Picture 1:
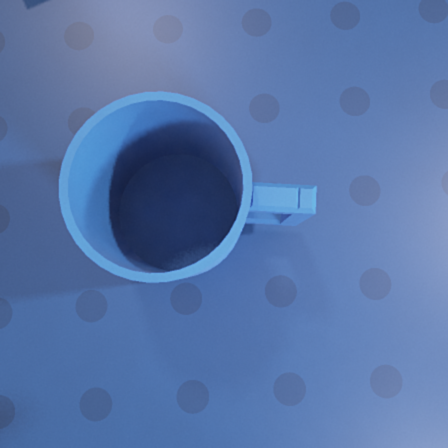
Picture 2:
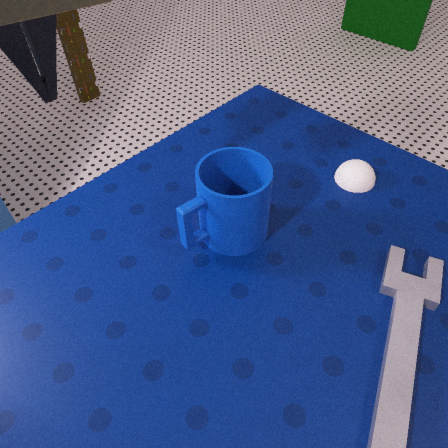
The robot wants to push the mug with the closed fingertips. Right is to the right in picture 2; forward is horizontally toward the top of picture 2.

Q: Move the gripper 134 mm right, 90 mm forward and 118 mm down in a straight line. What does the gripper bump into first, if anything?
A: Nothing
